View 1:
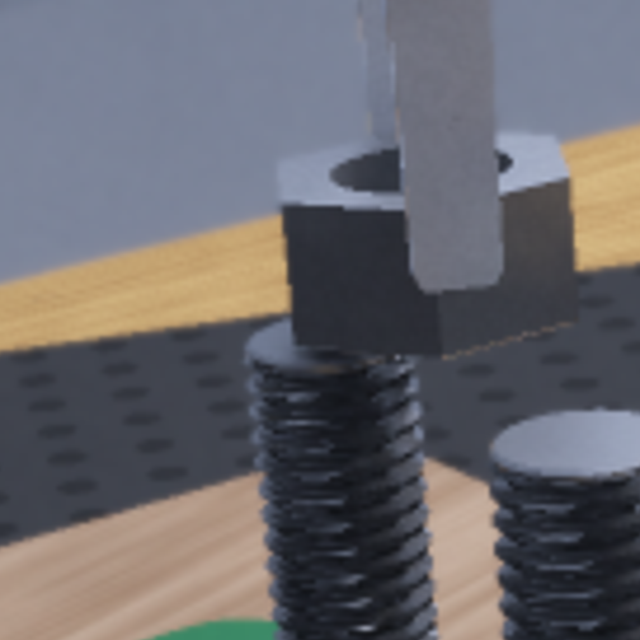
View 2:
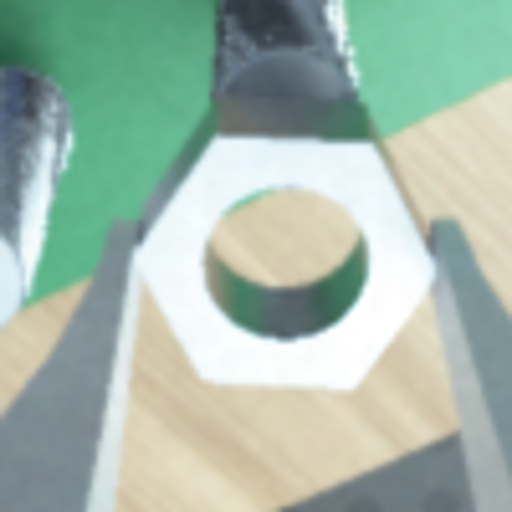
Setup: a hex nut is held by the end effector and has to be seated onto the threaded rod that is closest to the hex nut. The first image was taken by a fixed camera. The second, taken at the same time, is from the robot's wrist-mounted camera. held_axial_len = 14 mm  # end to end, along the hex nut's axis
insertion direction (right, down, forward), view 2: [0.00, -0.29, 0.96]
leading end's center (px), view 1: (432, 311)
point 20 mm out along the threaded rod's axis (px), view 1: (308, 125)
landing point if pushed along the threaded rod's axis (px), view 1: (433, 325)
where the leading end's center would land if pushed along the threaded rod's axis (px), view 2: (283, 209)
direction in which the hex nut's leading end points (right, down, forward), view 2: [0.00, -0.29, 0.96]
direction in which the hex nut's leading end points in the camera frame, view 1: [0.08, 0.93, 0.35]
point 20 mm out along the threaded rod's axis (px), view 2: (289, 190)
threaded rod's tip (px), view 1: (328, 336)
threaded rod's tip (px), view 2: (285, 121)

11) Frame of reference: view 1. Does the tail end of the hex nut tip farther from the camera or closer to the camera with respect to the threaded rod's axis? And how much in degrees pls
0°
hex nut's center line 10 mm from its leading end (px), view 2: (285, 251)
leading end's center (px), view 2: (283, 214)
